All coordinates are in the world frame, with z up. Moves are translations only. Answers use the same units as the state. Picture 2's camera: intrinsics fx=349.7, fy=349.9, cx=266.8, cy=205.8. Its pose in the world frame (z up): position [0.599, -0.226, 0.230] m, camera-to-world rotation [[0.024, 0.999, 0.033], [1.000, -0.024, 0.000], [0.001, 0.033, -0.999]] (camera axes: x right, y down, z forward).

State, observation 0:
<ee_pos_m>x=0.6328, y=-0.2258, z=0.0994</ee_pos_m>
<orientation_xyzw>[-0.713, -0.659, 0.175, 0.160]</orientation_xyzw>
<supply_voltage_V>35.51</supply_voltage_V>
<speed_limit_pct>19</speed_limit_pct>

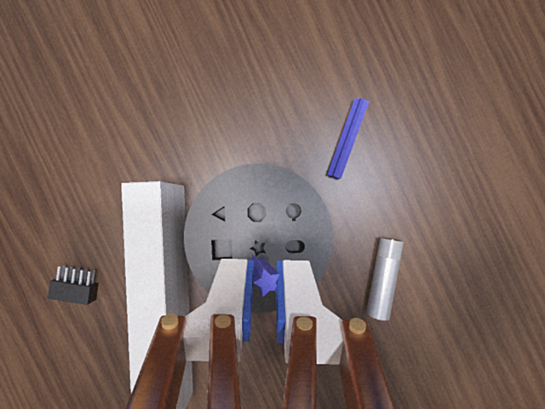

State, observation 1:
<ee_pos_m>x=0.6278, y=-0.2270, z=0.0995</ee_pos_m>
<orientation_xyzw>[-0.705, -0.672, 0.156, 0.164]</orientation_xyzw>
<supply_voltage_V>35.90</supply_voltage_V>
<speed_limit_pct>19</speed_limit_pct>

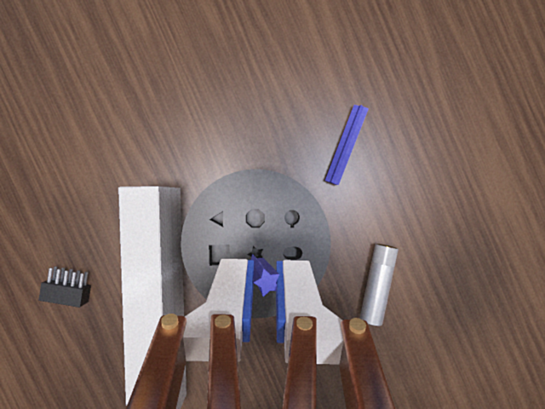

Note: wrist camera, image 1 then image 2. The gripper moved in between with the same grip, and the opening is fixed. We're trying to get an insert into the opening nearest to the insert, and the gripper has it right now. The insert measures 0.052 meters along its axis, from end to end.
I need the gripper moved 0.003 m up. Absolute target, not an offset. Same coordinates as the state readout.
x=0.6278, y=-0.2270, z=0.1025
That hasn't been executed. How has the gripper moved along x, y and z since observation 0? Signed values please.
x=-0.0050, y=-0.0012, z=0.0001
